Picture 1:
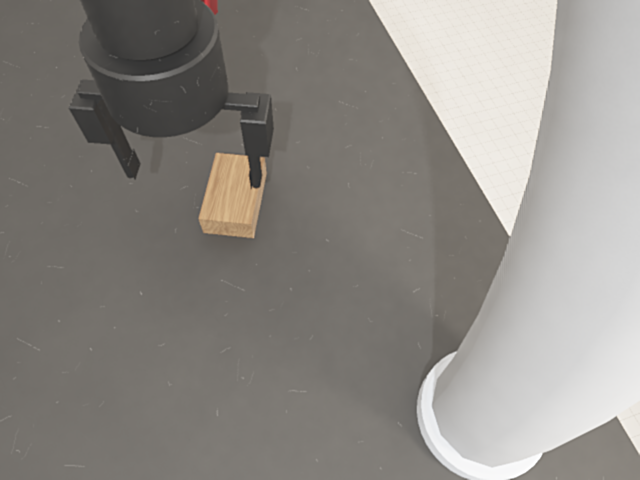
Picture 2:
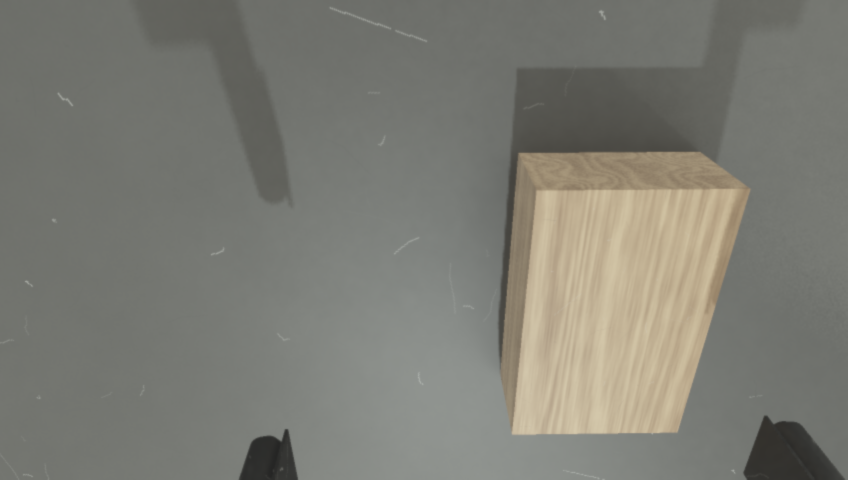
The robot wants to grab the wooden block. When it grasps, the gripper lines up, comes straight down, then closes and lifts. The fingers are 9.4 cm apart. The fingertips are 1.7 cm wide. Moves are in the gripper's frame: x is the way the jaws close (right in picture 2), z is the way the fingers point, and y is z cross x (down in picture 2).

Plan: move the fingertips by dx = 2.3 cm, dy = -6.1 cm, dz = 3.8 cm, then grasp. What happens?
The fingers miss it, and close on air.

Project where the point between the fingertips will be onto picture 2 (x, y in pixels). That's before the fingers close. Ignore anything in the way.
[618, 103]

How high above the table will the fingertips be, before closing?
1.2 cm

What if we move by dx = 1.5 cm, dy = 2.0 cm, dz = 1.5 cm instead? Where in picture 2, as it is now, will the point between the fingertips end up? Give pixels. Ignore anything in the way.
[570, 457]

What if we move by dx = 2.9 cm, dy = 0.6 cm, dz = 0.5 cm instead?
[650, 448]
